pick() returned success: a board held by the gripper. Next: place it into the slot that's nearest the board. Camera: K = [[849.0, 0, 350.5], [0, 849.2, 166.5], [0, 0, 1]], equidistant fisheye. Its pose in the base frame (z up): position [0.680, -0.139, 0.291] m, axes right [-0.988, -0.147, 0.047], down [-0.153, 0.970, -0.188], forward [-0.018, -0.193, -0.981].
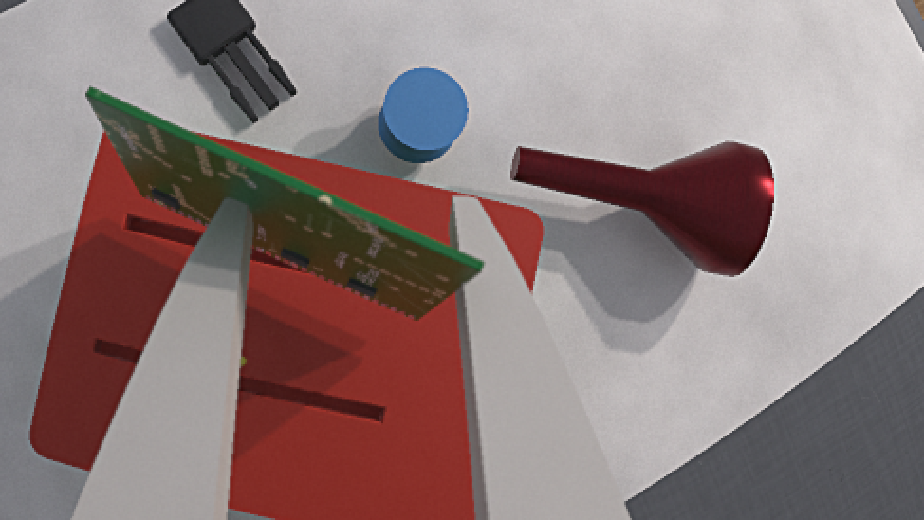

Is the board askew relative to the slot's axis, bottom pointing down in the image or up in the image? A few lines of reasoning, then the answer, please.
Bottom at x=278, y=255
50 mm back along its center line: x=279, y=191
If it were straight, that would be at x=265, y=227
The difference has a component of 36.9 px up in the image
At about 6.58 px/mm, that's 36.9 / 6.58 = 5.6 mm
Its back end leans asin(5.6 / 50) = 6° that way, so its bottom points down in the image
Answer: down
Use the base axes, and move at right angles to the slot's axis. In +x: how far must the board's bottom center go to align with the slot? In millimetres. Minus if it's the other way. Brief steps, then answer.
Move right ≈ -3.1 mm, along [-0.99, -0.15, 0.00]
Move down in the image ≈ -0.7 mm, along [-0.15, 0.99, 0.00]
x: -3.1 × -0.99 + -0.7 × -0.15 = 3.2 mm
Answer: 3.2
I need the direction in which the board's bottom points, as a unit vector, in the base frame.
[0.02, 0.12, -0.99]
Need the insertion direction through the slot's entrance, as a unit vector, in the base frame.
[0.00, 0.00, -1.00]
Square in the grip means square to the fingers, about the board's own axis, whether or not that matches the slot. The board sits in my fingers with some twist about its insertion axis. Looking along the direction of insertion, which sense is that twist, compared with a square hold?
Clockwise
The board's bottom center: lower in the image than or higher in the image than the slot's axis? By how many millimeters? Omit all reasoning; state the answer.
lower, 0.7 mm
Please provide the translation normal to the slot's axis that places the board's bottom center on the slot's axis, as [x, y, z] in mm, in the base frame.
[3.2, -0.2, 0.0]
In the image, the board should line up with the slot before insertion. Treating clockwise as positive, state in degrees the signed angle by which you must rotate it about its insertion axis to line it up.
-11°
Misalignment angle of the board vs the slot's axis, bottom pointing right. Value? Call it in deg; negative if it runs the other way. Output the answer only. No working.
-2
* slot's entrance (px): x=265, y=256
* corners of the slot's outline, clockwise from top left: x=126, y=214, x=412, y=282, x=409, y=296, x=122, y=228
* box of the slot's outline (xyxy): [122, 214, 412, 296]
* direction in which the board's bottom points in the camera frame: [-0.09, 0.30, 0.95]
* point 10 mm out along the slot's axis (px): x=263, y=252
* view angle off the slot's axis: 6°
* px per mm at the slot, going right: 4.6
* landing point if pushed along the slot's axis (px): x=279, y=259
